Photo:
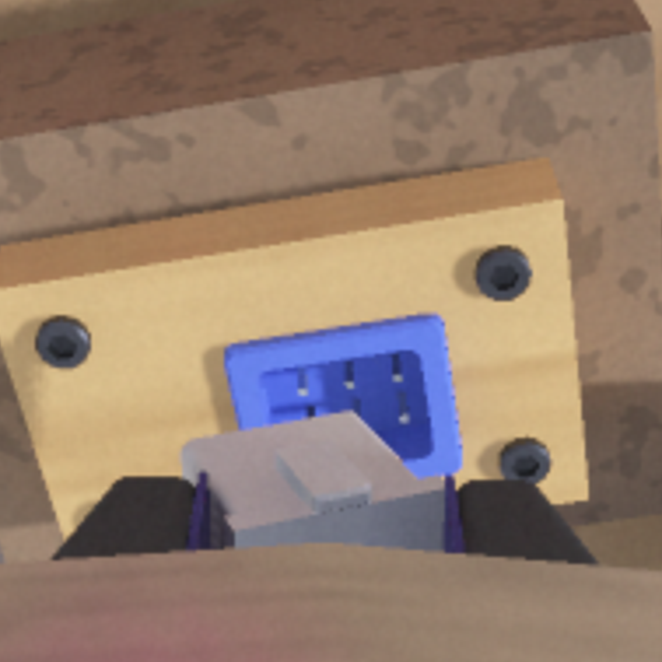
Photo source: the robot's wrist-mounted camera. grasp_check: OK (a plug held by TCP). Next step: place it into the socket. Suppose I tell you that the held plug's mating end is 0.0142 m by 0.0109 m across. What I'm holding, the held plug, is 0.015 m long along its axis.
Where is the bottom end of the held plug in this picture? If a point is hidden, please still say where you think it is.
[271, 487]
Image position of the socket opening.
[346, 415]
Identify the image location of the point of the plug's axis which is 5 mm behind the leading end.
[295, 517]
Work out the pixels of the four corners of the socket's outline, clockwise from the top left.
[252, 373], [419, 347], [436, 456], [276, 480]
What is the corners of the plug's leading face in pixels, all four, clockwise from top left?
[178, 439], [357, 407], [357, 532], [186, 567]
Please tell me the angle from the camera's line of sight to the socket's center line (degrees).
31
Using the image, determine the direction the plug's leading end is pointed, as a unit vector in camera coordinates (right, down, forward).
[-0.38, -0.45, 0.81]
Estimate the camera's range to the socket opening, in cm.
13.6 cm
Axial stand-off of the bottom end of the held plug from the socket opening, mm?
17.8 mm
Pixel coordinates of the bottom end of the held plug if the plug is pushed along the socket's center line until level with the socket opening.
[275, 372]
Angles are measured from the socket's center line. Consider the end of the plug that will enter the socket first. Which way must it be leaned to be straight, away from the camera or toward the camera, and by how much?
Toward the camera, 6°
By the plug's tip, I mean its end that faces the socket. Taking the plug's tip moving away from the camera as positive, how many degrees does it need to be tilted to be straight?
-6°
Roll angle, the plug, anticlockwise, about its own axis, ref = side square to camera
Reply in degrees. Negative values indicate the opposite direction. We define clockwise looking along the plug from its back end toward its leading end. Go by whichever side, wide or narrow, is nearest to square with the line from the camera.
-32
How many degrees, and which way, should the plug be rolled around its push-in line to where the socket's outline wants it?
10° counterclockwise.
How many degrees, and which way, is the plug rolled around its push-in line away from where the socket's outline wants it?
10° clockwise.
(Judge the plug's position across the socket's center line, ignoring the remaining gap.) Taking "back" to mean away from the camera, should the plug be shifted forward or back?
back
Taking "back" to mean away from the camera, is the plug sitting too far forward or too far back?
too far forward
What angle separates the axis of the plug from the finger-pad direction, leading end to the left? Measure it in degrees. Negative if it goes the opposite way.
22
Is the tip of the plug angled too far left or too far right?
Too far left
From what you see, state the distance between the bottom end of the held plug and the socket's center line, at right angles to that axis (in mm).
7.5
